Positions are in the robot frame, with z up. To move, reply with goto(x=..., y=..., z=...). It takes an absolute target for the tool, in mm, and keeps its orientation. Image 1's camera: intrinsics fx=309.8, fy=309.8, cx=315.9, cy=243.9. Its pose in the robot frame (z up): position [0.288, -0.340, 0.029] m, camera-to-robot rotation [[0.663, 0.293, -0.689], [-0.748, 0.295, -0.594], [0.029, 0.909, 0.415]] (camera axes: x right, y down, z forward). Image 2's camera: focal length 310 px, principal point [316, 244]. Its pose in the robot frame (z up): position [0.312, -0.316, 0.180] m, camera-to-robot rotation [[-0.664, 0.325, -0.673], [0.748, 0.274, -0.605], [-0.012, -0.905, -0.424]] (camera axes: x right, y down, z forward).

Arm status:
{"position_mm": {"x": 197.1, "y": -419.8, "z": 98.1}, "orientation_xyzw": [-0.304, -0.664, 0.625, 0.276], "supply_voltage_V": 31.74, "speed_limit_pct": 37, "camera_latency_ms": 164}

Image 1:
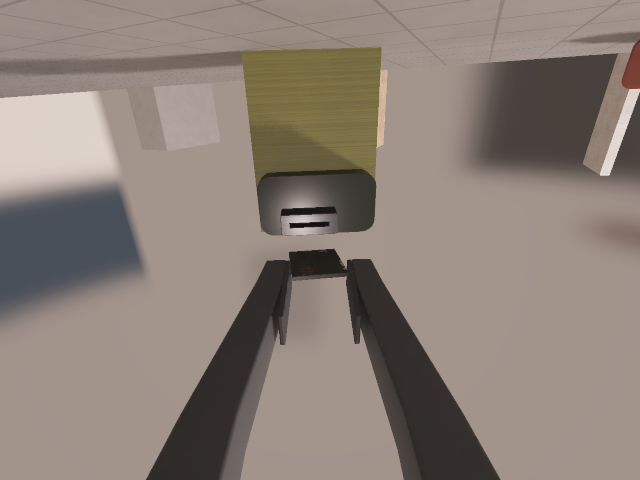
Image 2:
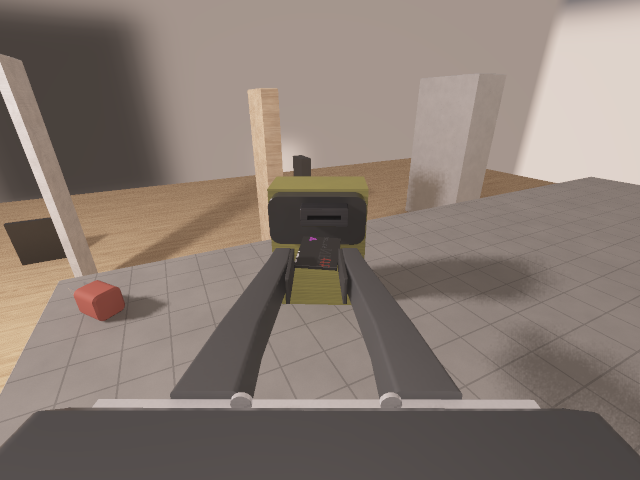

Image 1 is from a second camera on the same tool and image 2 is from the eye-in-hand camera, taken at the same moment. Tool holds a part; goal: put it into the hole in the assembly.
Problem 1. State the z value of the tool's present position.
98.1
